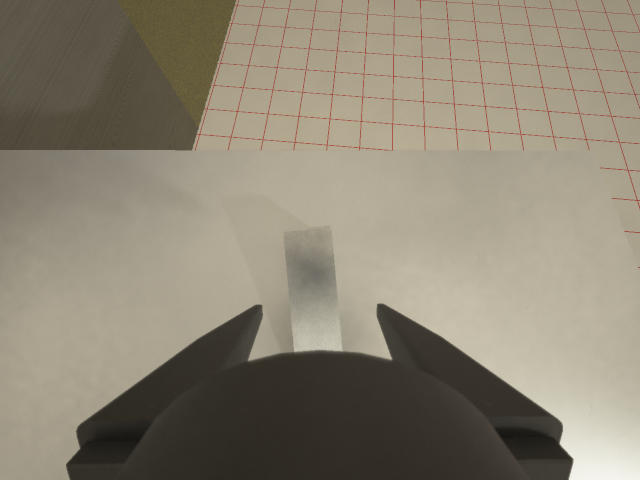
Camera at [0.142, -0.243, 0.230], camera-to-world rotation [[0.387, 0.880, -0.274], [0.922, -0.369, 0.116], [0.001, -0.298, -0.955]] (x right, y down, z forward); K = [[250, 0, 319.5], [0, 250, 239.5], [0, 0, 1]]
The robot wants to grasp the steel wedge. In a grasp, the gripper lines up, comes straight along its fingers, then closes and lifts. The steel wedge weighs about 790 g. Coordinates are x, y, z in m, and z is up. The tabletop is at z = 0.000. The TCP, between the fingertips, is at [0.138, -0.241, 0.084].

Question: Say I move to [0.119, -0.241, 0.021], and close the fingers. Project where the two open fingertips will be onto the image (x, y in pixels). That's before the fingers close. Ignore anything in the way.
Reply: [272, 290] and [350, 289]

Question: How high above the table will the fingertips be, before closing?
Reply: 0.021 m

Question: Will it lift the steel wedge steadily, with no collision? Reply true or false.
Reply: true

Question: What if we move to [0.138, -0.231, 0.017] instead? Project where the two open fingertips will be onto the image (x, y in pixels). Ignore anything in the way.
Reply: [292, 307] and [370, 307]

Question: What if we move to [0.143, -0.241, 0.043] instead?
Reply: [277, 319] and [367, 318]

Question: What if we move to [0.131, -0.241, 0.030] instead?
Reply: [274, 303] and [357, 302]

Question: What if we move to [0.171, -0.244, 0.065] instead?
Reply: [282, 365] and [389, 364]
